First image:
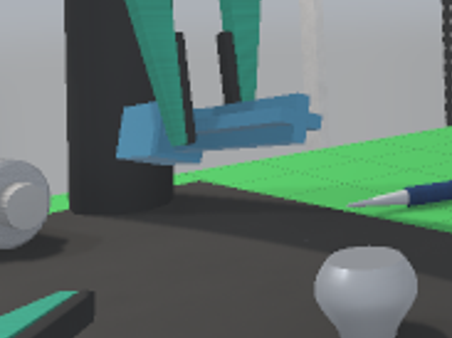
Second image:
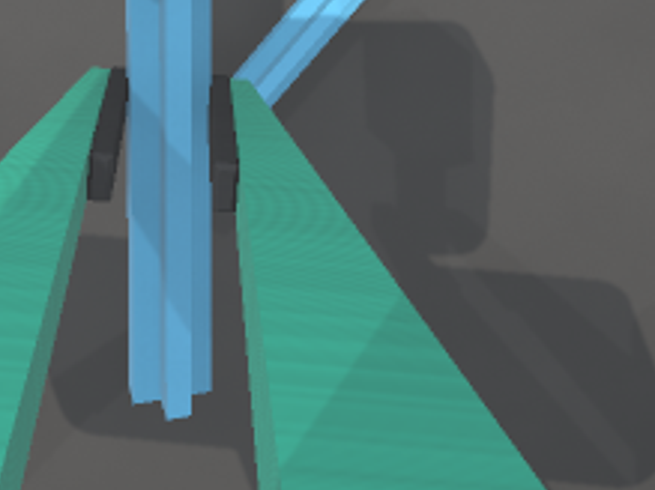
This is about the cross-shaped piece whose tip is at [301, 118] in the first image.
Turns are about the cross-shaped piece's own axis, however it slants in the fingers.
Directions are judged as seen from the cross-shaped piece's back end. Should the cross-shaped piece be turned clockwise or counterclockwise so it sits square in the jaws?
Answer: Clockwise

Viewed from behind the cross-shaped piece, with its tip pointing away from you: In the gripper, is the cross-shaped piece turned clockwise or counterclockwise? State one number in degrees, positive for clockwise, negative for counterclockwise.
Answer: -15
